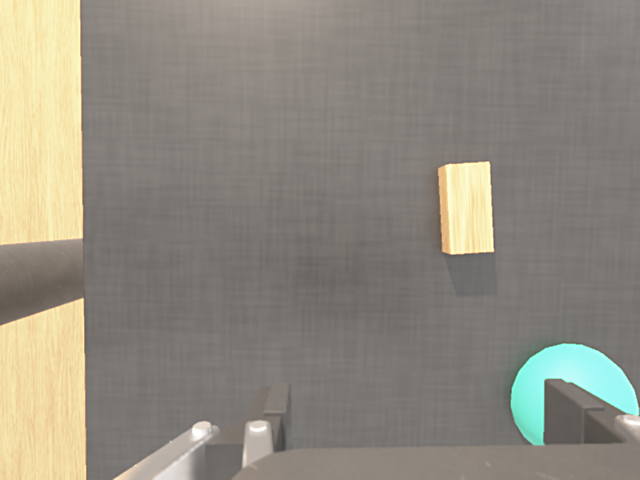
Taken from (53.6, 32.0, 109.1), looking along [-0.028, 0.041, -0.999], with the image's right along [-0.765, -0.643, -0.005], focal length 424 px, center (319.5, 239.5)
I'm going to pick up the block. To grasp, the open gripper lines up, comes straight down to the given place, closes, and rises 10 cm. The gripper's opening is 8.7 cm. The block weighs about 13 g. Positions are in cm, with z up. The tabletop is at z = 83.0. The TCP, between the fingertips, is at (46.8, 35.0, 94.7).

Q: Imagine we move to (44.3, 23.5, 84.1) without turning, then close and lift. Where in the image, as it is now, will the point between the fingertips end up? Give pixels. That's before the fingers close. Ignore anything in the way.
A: (537, 210)

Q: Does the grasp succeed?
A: No.
